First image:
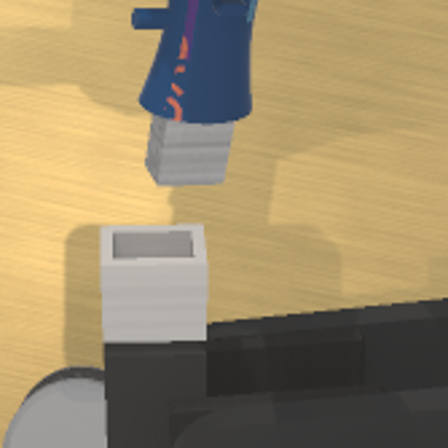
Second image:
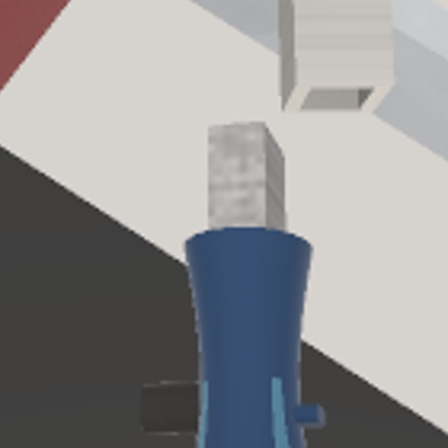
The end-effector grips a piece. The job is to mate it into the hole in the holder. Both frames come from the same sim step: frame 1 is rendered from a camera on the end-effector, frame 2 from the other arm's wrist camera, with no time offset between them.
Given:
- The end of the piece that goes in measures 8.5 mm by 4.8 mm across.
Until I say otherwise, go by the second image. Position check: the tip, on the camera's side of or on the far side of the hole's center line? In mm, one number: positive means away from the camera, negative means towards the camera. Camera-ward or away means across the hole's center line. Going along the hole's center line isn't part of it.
-4.9
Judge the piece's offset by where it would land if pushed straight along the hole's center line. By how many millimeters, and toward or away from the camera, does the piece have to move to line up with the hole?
4.9 mm away from the camera.
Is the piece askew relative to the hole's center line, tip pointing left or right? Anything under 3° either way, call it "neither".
neither
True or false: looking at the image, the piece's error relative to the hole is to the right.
False
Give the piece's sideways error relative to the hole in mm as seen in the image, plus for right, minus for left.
-7.9 mm
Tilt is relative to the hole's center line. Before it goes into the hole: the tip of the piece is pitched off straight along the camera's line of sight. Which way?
Away from the lens
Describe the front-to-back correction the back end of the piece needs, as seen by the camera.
Leaning away from the camera
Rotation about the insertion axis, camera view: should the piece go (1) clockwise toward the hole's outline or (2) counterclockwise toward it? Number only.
1
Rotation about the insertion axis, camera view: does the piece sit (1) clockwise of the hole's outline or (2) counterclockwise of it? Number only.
2
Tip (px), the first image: (183, 176)
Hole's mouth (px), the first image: (152, 244)
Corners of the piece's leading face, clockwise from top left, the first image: (146, 167), (208, 165), (221, 184), (158, 186)
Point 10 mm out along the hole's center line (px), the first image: (151, 170)
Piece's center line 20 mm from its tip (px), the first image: (209, 23)
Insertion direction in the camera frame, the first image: [0.03, 0.89, 0.46]
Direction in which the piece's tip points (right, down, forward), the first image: [-0.12, 0.89, 0.44]
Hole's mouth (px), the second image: (335, 99)
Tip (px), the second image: (246, 139)
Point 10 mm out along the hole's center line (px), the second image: (339, 210)
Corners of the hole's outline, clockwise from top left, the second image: (310, 88), (375, 87), (358, 110), (298, 110)
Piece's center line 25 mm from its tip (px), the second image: (251, 432)
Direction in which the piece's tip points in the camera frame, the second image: [0.00, -0.94, 0.34]
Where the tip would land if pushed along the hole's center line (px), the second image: (245, 90)
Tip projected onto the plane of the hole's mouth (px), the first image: (183, 206)
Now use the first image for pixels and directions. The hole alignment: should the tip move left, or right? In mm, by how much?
Left, 3.7 mm
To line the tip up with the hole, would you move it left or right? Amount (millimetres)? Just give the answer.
Left, 3.7 mm
